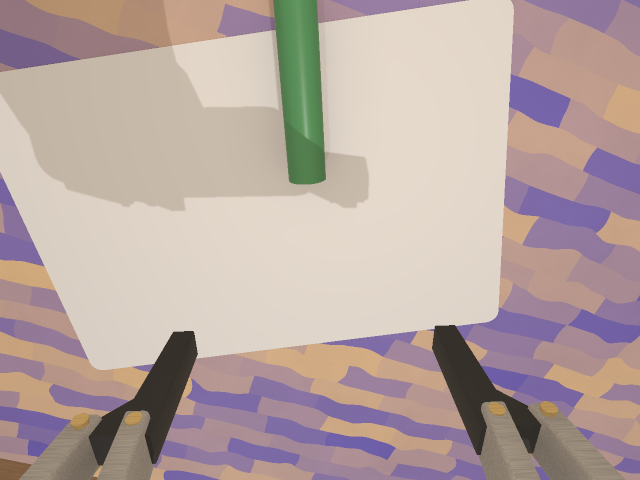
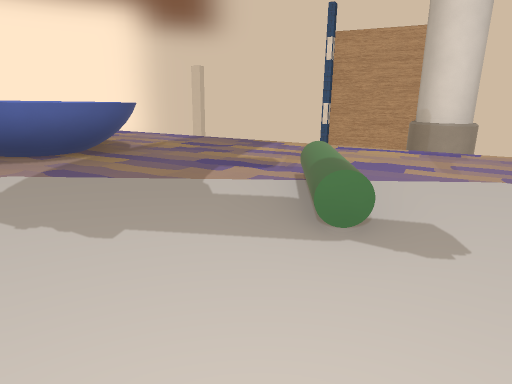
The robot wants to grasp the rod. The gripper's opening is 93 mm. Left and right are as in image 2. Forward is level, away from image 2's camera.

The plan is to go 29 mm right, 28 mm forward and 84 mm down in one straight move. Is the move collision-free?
Yes
